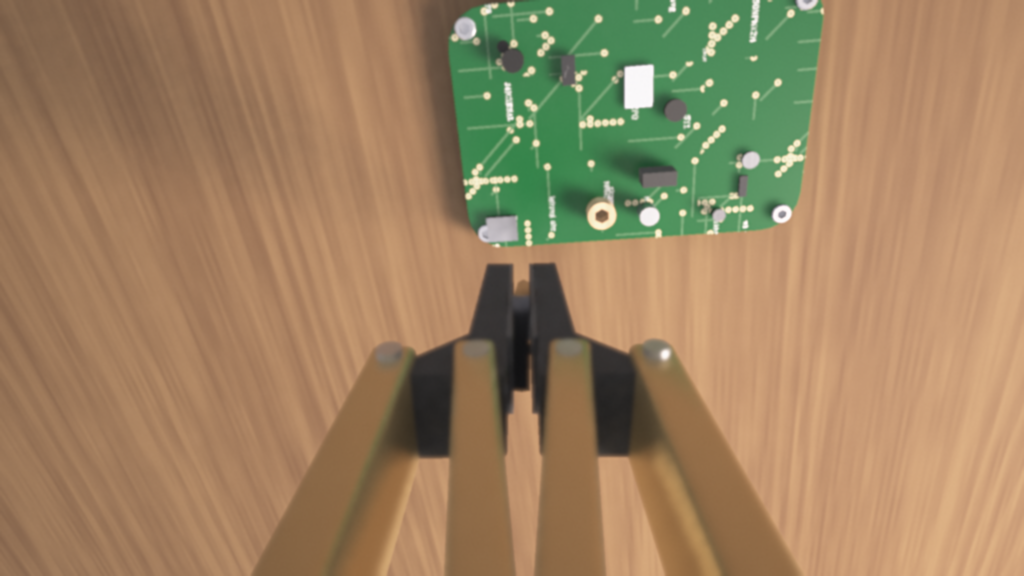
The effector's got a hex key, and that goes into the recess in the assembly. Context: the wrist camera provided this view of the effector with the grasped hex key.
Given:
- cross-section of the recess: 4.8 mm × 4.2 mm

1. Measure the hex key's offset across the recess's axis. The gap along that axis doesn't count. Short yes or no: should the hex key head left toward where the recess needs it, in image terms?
No
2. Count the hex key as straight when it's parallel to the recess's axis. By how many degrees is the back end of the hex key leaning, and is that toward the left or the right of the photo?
3°, toward the right.
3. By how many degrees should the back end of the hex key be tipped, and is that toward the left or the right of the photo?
3°, toward the left.
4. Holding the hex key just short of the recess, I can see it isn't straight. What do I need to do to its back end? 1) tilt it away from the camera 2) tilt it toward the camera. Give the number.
1
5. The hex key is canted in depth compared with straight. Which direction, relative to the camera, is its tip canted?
Away from the camera
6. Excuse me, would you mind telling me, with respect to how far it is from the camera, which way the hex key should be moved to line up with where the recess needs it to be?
Nearer the camera
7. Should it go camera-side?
Yes.
